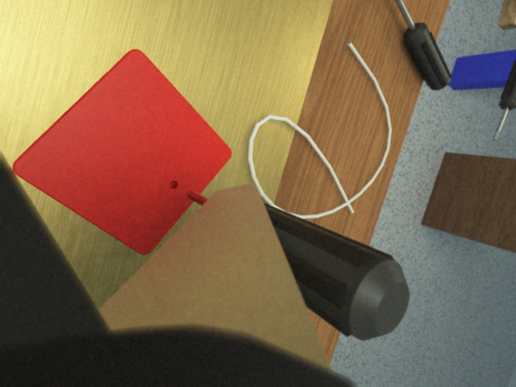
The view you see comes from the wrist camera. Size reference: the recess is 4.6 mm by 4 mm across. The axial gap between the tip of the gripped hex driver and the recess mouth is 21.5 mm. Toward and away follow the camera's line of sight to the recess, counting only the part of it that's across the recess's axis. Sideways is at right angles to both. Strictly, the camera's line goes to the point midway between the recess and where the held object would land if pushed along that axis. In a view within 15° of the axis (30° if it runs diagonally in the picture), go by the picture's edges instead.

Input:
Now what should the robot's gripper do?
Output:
Turn the gripped hex driver 8 degrees counterclockwise, as seen from its tail end. Then push it straight in.
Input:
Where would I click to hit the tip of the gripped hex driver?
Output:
(190, 194)
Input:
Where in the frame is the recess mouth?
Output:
(173, 184)
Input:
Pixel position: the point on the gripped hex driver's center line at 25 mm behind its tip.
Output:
(215, 208)
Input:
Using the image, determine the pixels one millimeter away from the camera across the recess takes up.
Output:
1.9
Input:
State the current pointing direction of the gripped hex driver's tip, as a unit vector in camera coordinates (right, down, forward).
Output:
[-0.55, -0.21, 0.81]
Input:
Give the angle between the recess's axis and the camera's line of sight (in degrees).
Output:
22
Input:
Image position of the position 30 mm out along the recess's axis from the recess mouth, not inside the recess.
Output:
(197, 198)
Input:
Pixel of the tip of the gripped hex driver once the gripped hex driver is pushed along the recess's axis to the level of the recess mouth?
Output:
(174, 184)
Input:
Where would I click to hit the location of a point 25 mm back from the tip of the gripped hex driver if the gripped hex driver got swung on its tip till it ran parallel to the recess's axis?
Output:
(215, 208)
